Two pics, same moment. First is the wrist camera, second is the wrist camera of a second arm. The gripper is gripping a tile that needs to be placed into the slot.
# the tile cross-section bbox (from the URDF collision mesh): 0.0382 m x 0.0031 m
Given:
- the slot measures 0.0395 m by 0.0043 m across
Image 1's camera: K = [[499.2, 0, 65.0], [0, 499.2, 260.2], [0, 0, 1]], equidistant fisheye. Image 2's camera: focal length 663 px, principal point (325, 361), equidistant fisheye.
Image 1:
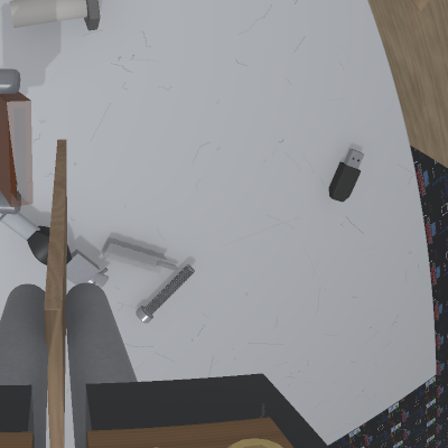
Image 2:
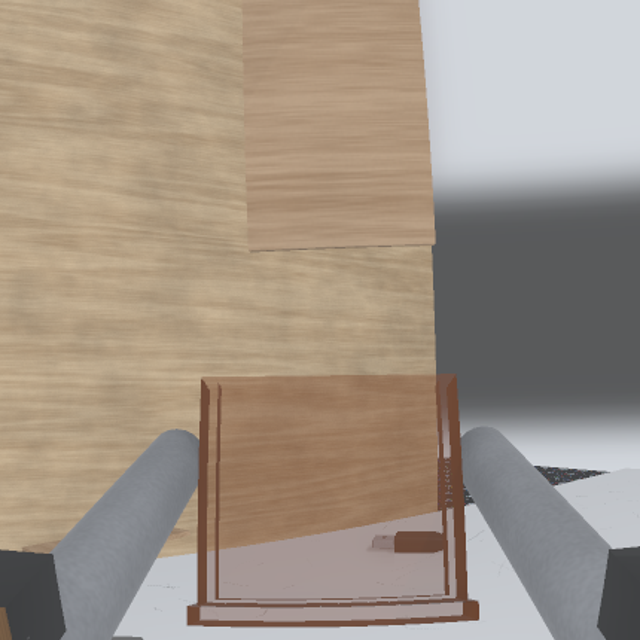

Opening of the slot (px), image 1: (20, 155)
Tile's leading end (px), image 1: (62, 190)
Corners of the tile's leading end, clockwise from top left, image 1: (57, 139), (66, 139), (67, 237), (58, 237)
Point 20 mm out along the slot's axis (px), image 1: (36, 173)
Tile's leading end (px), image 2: (342, 247)
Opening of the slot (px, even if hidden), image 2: (328, 382)
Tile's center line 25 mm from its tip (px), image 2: (336, 129)
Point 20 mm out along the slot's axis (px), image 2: (327, 281)
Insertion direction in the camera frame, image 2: [0.02, 0.95, -0.30]
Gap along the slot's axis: 30.3 mm
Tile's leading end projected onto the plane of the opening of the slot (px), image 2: (346, 391)
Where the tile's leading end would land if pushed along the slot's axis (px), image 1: (35, 161)

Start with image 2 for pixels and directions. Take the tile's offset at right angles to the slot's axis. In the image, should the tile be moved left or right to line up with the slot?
Left

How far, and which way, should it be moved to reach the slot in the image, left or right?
3.2 mm left

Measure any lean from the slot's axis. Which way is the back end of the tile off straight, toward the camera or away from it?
Toward the camera, by 22°.

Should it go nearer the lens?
Yes

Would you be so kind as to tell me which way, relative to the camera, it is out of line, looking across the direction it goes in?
Away from the camera

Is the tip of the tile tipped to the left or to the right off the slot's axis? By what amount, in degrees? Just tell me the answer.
1° right

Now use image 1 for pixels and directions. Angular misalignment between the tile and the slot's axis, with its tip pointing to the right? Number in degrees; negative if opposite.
22
